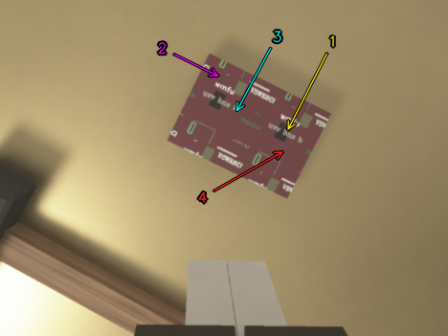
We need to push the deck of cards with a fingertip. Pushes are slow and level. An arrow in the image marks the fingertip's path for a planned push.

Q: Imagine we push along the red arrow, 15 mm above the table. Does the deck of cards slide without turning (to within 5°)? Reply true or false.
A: false

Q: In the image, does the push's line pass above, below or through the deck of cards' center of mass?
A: Below it

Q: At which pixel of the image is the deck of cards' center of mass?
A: [247, 126]
